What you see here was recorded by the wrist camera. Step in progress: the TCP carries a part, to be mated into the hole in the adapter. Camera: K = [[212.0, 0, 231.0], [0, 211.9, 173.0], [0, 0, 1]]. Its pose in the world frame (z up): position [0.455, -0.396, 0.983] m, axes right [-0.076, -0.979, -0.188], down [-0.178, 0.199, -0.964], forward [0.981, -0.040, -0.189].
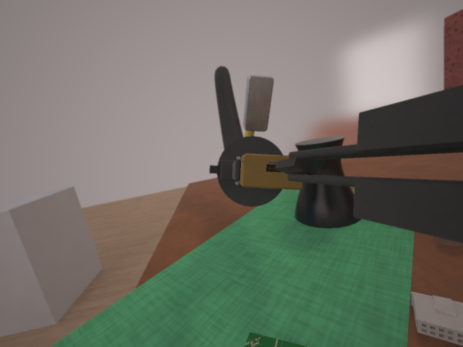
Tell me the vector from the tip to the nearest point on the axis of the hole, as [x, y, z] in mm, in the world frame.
[0.1, 2.5, 0.9]

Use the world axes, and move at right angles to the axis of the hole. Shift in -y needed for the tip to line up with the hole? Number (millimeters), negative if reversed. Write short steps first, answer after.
Move right ≈ -2.6 mm, along [-0.03, -0.98, -0.20]
Move down in the image ≈ -0.4 mm, along [-0.16, 0.20, -0.97]
y: -2.6 × -0.98 + -0.4 × 0.2 = 2.5 mm
Answer: -2.5

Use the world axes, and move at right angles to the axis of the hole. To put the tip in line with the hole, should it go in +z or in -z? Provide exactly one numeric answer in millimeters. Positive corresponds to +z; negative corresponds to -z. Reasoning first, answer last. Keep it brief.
Move right ≈ -2.6 mm, along [-0.03, -0.98, -0.20]
Move down in the image ≈ -0.4 mm, along [-0.16, 0.20, -0.97]
z: -2.6 × -0.2 + -0.4 × -0.97 = 0.9 mm
Answer: 0.9

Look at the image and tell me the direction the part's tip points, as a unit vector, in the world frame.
[0.95, 0.28, -0.17]

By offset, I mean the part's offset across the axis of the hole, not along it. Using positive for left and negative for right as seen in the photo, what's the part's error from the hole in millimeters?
-2.6 mm

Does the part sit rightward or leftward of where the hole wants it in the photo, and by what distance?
Rightward, 2.6 mm

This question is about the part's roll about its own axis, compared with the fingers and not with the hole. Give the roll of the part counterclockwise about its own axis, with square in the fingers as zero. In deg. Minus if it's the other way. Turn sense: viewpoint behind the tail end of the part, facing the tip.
-20

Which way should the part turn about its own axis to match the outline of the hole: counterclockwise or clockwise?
counterclockwise

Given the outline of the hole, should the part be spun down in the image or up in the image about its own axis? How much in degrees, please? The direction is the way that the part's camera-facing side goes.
down, 19°

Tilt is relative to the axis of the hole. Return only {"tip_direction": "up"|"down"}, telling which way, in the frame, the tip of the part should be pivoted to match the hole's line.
{"tip_direction": "up"}

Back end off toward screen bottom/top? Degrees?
Toward screen top, 3°

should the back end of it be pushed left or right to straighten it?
left

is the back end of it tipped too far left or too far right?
right
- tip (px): [284, 168]
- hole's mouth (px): [275, 168]
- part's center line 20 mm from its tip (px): [304, 166]
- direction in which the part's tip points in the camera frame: [-0.31, 0.05, 0.95]

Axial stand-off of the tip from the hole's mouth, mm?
Hard to tell when looking along the axis: probably 3 to 19 mm. A look from the side would settle it.
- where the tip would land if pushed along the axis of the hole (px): [279, 168]
